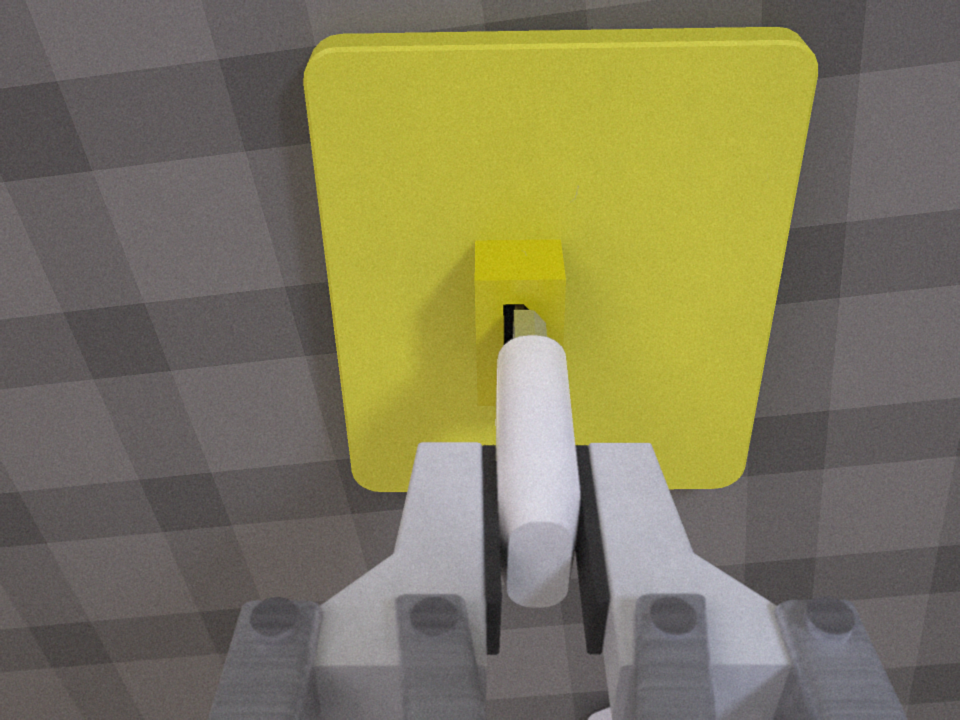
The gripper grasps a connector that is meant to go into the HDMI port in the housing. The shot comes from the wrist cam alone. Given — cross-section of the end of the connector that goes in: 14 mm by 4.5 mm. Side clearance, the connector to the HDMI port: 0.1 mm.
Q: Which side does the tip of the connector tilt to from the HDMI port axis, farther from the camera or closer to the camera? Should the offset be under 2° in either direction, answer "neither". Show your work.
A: Tip at (528, 350)
30 mm back along its center line: (535, 494)
If it were straight, that would be at (537, 496)
The difference has a component of 1.7 px closer to the camera
At about 6.18 px/mm, that's 1.7 / 6.18 = 0.3 mm
Its tail end leans asin(0.3 / 30) = 1° that way, so its tip points farther from the camera
Answer: neither
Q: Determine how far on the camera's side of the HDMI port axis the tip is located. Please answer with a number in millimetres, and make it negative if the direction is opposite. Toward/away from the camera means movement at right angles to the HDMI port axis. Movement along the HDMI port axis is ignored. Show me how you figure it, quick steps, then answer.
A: Tip at (528, 350), HDMI port at (519, 345)
Gap along the axis ≈ 2.1 mm
Pushed straight in, it lands at (527, 342)
Its miss has a component of 2.7 px closer to the camera
Scale that way ≈ 5.67 px/mm
Offset = 2.7 / 5.67 = 0.5 mm
Answer: 0.5
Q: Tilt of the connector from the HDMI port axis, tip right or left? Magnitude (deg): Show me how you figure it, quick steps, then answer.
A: Tip at (528, 350)
30 mm back along its center line: (535, 494)
If it were straight, that would be at (537, 496)
The difference has a component of 1.7 px left
At about 8.46 px/mm, that's 1.7 / 8.46 = 0.2 mm
Its tail end leans asin(0.2 / 30) = 0° that way
Answer: 0°
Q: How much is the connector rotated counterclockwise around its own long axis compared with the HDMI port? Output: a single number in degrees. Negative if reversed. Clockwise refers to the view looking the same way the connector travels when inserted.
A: -2
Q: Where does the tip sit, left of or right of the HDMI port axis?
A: Right
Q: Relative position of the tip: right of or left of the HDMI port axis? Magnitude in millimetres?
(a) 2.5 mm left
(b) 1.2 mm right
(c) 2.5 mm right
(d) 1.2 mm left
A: b
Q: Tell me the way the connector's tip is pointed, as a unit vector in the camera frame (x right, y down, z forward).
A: [0.01, -0.58, 0.82]
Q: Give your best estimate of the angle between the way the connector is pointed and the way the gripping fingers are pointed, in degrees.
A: 3
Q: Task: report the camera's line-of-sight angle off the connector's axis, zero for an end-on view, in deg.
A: 35
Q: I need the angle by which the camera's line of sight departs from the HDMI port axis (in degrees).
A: 35
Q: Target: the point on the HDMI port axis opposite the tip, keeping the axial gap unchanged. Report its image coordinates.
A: (520, 353)
